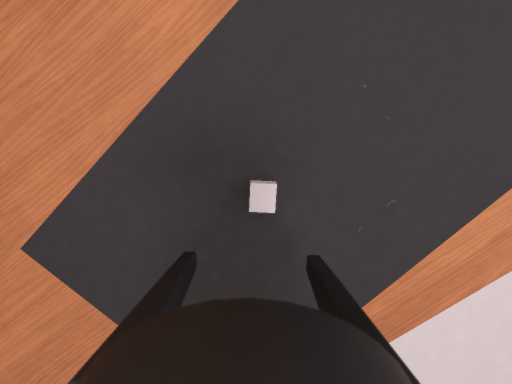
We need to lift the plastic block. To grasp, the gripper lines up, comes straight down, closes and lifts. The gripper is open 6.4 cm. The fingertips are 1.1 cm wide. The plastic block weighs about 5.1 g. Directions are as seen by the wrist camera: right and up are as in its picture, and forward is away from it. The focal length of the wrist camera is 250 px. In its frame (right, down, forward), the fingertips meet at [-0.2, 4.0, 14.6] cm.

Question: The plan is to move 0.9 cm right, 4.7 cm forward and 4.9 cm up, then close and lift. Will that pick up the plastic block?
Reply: Yes.

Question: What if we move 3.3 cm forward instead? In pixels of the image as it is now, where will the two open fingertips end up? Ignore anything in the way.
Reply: [207, 246] and [297, 249]

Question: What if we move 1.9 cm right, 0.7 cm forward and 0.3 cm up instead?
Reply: [230, 251] and [335, 254]

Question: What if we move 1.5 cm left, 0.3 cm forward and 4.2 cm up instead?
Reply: [172, 188] and [280, 191]
